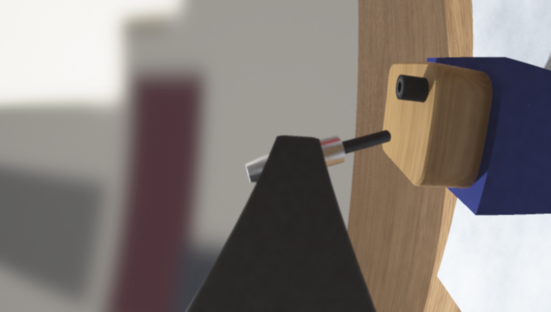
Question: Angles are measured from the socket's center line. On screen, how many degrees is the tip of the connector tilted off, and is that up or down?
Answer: 15.9°, up
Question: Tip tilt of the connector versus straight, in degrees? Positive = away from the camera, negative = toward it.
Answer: +15.1°
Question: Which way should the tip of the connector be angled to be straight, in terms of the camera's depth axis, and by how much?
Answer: Toward the camera, 15.1°
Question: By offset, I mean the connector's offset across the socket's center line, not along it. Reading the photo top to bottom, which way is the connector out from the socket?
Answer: Toward the bottom
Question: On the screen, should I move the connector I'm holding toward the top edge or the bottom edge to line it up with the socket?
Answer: top
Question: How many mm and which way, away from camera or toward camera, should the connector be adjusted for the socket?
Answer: 25.0 mm away from the camera.
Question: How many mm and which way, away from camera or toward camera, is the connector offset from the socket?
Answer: 25.0 mm toward the camera.
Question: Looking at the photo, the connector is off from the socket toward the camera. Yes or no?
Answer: Yes
